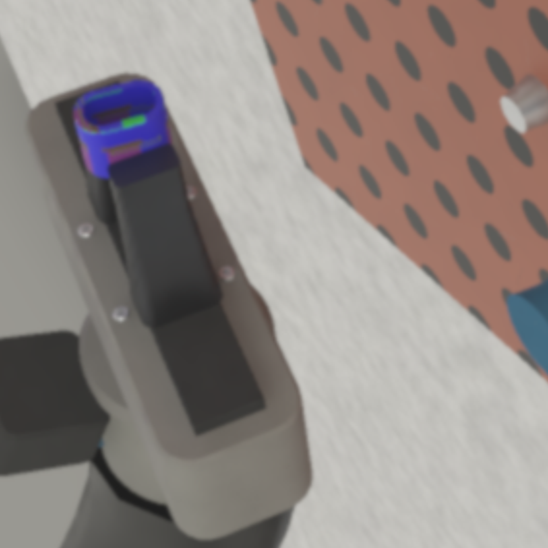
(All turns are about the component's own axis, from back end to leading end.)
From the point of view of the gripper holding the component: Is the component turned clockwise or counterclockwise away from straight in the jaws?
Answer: counterclockwise
